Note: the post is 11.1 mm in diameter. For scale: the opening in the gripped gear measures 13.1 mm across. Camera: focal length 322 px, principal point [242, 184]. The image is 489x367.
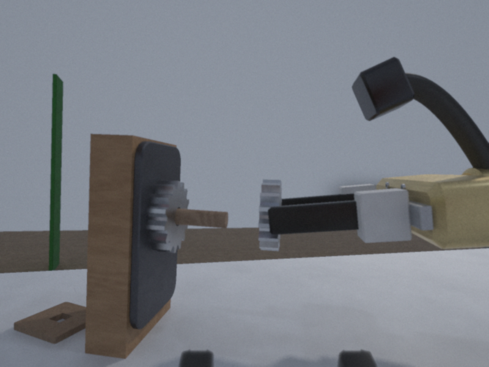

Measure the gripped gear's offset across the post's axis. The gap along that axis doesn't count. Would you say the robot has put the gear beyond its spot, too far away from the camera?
Yes
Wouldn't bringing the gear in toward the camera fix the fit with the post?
Yes
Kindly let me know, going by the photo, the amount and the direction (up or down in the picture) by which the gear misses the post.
Up, 5.7 mm
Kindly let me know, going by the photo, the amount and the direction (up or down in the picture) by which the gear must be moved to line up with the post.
Down, 5.7 mm
